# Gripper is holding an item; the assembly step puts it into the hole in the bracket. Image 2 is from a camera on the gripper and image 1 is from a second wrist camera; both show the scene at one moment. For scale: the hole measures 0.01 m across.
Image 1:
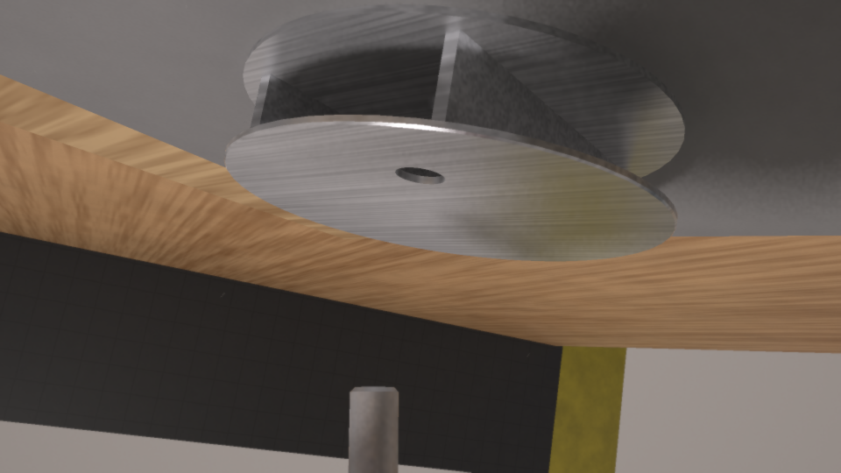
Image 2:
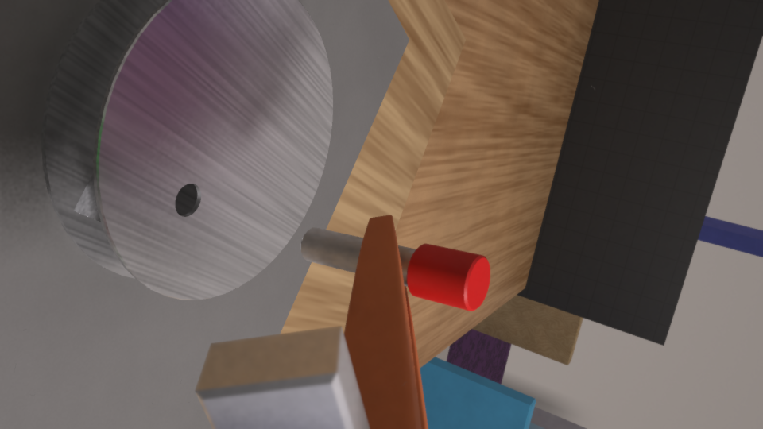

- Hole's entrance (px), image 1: [420, 176]
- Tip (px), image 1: [374, 387]
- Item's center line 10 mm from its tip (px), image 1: [373, 442]
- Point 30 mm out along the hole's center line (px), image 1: [395, 327]
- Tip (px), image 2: [310, 243]
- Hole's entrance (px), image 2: [188, 200]
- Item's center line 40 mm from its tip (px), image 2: [443, 275]
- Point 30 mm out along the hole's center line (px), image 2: [269, 229]
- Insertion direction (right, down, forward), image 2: [-0.86, -0.27, 0.44]
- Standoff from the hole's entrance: 42 mm
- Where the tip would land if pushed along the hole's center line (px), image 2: [195, 202]
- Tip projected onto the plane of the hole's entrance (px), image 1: [409, 177]
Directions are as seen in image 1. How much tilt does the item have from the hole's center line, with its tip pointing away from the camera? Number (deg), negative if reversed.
+1.9
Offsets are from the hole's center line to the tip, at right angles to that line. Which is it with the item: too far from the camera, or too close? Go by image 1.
Too far from the camera, 2 mm.
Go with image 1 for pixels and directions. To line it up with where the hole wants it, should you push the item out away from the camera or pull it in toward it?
Pull in
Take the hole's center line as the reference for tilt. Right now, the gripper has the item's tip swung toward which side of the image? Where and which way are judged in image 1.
Left
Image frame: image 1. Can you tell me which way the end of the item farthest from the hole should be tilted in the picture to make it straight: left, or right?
Left
